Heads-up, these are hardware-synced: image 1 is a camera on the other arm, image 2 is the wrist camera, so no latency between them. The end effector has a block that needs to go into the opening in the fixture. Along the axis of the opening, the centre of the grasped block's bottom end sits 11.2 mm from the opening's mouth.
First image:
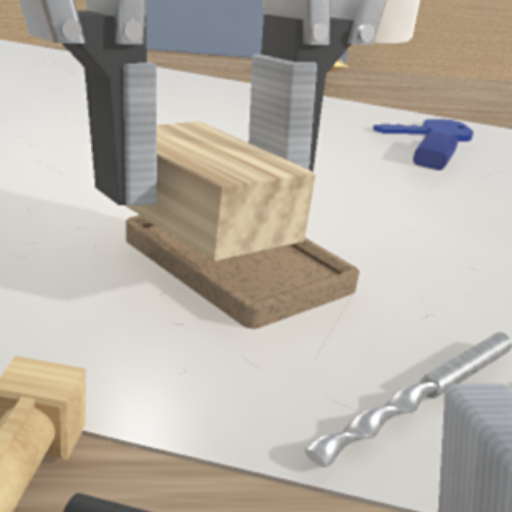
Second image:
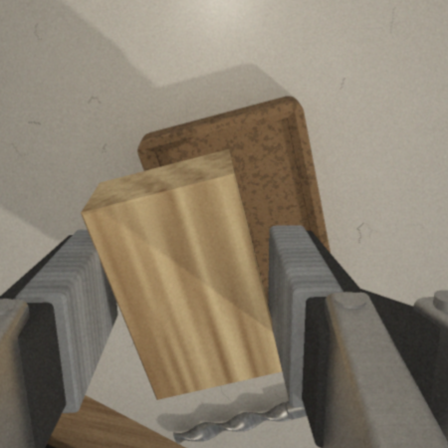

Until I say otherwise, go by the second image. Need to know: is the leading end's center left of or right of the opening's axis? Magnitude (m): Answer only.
Left, 0.0144 m

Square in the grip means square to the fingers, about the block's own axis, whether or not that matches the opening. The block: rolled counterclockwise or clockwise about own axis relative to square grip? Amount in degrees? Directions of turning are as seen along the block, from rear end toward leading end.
Counterclockwise, 13°

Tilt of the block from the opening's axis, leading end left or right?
Left

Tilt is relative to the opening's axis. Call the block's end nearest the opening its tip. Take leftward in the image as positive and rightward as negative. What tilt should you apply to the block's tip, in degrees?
-2°

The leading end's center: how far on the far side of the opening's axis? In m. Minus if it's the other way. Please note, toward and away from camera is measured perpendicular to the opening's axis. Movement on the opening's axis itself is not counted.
+0.0027

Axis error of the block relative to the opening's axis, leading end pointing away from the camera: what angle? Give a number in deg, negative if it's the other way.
+3

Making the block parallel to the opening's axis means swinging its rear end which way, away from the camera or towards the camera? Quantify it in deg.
Away, 3°

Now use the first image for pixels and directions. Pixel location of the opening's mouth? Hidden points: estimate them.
(240, 244)

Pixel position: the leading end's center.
(203, 218)

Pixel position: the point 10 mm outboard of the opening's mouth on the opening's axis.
(243, 214)

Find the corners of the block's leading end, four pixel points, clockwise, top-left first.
(109, 196), (193, 184), (302, 241), (214, 261)

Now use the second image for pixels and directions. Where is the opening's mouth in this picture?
(245, 229)

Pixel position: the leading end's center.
(192, 257)

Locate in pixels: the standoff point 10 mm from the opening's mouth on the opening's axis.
(247, 246)

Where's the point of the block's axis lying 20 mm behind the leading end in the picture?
(191, 299)

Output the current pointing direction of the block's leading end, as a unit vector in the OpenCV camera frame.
[-0.04, -0.39, 0.92]

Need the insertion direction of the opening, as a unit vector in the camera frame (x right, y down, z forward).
[0.00, -0.44, 0.90]

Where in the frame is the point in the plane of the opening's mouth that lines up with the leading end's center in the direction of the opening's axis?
(195, 237)

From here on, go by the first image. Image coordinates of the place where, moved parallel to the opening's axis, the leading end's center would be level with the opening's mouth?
(200, 252)

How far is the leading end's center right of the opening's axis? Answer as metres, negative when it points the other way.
-0.0118
